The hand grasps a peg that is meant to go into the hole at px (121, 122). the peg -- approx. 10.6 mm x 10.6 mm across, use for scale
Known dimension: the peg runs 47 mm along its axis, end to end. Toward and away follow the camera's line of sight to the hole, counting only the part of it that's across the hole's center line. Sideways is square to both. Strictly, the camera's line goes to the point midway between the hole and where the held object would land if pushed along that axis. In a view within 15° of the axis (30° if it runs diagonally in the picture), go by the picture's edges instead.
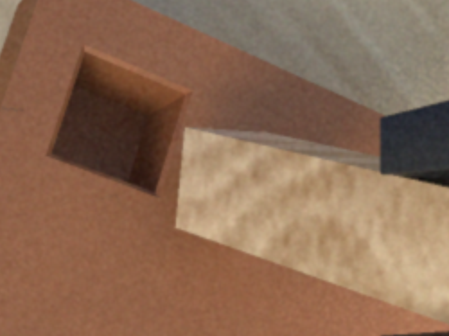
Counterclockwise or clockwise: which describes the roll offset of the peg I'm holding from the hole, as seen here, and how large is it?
Counterclockwise, 19°.

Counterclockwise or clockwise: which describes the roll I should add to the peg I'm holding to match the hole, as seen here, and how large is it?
Clockwise, 19°.

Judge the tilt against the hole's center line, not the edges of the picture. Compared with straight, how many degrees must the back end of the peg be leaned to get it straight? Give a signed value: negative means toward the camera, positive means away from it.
-5°

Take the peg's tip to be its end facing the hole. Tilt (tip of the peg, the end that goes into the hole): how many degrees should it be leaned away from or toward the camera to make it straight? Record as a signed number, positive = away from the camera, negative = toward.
5°

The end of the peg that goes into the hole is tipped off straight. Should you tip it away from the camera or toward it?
away

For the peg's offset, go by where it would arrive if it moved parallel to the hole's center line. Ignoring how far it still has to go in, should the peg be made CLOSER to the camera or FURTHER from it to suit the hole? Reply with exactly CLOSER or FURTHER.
CLOSER

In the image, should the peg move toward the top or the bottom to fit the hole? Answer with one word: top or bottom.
top

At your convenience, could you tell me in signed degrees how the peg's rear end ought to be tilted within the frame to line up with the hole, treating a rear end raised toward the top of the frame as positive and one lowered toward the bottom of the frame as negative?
+20°

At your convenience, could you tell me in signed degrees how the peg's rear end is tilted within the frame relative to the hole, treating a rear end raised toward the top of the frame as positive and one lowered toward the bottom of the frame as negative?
-20°
